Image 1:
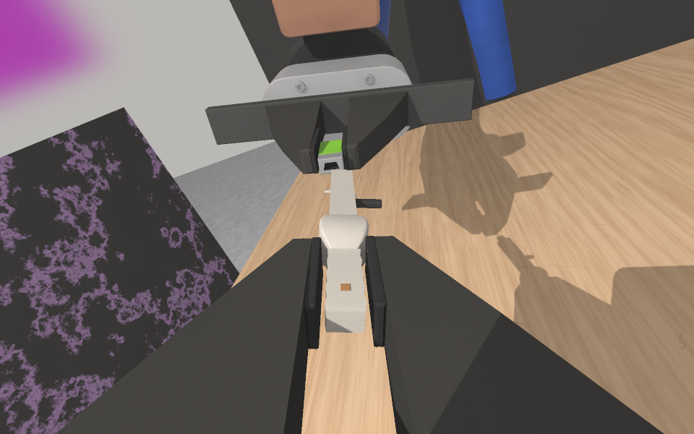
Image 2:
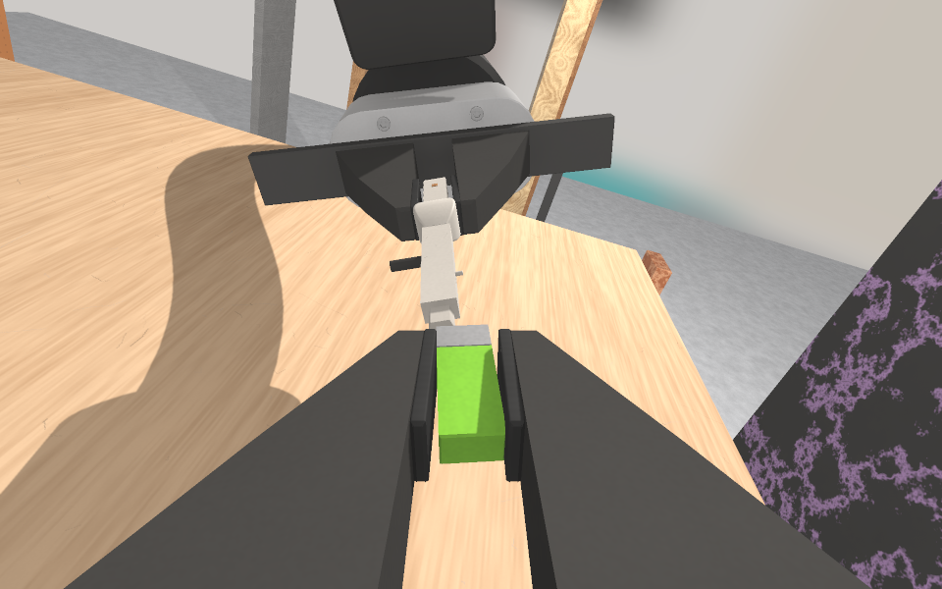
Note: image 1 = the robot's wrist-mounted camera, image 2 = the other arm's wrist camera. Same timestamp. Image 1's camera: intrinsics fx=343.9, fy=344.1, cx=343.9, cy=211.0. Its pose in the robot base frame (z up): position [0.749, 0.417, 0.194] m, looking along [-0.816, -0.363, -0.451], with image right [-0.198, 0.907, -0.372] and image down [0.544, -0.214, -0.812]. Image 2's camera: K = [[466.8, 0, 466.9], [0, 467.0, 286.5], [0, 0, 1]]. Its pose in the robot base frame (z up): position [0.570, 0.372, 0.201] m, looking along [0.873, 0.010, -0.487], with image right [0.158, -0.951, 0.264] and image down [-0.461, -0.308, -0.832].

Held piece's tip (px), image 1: (341, 172)
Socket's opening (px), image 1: (331, 166)
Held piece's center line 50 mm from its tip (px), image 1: (343, 250)
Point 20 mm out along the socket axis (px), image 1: (330, 187)
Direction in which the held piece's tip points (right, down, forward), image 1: [-0.02, -0.45, 0.89]
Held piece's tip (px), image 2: (441, 325)
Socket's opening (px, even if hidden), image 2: (461, 337)
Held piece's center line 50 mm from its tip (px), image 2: (436, 214)
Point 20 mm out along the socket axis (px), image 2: (456, 277)
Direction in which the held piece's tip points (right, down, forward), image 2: [0.07, 0.55, -0.84]
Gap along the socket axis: 0.005 m
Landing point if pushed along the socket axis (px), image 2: (441, 342)
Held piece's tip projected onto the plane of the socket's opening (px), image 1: (341, 167)
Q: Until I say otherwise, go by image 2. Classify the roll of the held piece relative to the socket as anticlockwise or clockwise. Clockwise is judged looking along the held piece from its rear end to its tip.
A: Clockwise
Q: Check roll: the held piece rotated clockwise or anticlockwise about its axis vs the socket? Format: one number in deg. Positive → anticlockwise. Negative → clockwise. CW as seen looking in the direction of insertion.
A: -9
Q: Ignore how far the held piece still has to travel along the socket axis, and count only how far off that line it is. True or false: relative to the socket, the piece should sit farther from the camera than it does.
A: False
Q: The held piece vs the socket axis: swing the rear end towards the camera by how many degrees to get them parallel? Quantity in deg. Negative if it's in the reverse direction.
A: 0
